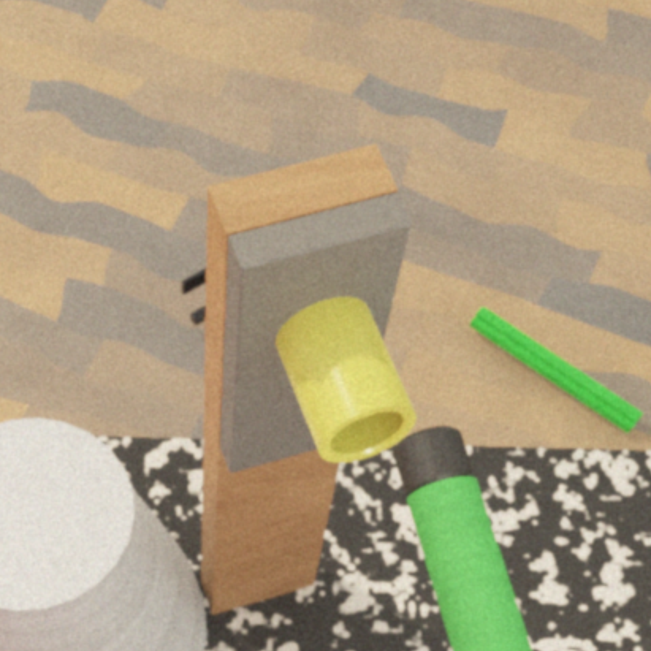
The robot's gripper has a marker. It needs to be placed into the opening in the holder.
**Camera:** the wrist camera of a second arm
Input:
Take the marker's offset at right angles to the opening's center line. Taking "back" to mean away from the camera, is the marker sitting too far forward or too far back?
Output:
too far forward

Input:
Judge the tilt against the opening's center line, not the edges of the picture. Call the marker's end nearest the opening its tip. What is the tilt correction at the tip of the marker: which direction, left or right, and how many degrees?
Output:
Left, 6°

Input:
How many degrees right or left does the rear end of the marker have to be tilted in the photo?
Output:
6° right.

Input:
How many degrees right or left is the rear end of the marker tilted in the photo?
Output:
6° left.

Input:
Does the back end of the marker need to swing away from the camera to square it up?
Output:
No

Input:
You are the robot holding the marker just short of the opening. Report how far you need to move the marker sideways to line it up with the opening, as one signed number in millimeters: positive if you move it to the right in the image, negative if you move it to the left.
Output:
-10 mm
